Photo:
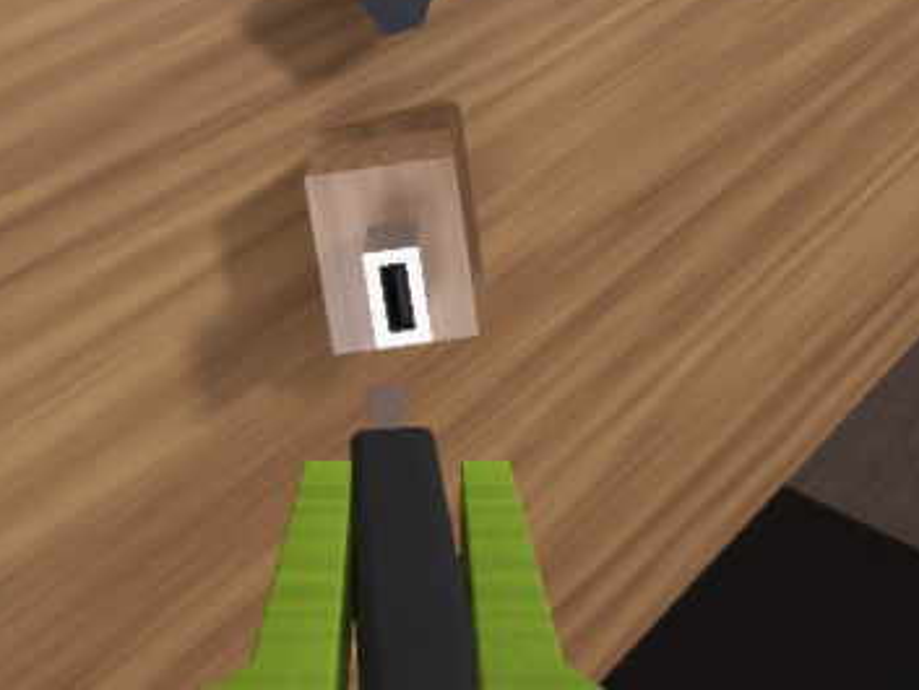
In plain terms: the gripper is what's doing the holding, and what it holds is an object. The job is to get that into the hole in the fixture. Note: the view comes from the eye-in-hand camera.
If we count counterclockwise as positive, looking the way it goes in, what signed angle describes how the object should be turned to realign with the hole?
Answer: 8°

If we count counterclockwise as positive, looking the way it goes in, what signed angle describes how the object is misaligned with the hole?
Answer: -8°

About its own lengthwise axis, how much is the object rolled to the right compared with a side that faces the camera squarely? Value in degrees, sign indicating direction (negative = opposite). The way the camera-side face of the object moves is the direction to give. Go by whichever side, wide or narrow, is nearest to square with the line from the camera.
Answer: 6

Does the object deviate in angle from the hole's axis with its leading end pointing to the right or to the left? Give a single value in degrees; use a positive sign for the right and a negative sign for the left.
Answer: -7

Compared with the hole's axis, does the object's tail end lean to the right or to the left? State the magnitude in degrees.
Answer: right, 7°

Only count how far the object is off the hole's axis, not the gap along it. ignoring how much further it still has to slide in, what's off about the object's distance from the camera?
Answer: it's too close

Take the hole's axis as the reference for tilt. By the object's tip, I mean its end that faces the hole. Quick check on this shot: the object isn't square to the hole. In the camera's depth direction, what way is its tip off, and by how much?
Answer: Toward the camera, 7°

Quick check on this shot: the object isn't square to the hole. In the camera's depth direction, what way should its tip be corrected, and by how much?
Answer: Away from the camera, 7°
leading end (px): [383, 425]
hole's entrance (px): [397, 297]
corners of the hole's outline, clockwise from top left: [377, 265], [406, 261], [417, 330], [388, 334]
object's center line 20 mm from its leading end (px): [398, 549]
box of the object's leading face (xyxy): [365, 382, 401, 468]
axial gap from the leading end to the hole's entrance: 45.2 mm
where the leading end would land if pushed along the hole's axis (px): [394, 286]
